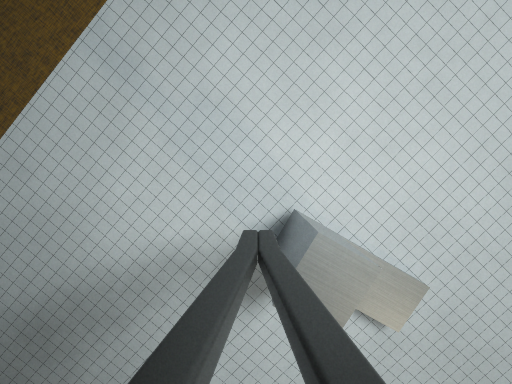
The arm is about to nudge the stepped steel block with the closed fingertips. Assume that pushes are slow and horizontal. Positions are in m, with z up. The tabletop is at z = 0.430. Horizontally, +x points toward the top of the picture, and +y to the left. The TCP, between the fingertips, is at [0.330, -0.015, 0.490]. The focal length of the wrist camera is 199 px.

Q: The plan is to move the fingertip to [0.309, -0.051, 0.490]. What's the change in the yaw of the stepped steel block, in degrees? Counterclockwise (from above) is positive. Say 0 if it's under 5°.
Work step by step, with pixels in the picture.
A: The push goes from [258, 237] to [317, 271].
In the picture, it goes mostly right.
The center of mass is at [326, 266]. Projected to the push's height, it's at [344, 290].
The push's line passes through the center of mass.
Pushing right, through the center of mass, slides it with almost no turn.
Answer: 0

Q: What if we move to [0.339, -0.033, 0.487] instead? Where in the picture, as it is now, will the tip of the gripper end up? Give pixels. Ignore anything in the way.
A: [287, 221]

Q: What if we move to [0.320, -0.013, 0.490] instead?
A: [253, 253]

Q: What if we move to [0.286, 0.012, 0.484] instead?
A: [215, 300]

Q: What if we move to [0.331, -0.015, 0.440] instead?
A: [258, 218]

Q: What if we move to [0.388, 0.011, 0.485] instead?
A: [215, 139]

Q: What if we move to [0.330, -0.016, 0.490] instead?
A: [259, 237]
